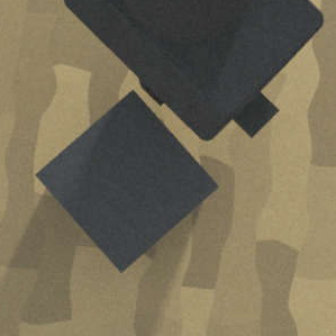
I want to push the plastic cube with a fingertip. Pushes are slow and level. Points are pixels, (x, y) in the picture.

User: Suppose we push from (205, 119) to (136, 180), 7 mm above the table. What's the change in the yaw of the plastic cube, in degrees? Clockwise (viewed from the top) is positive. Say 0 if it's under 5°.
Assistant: 0
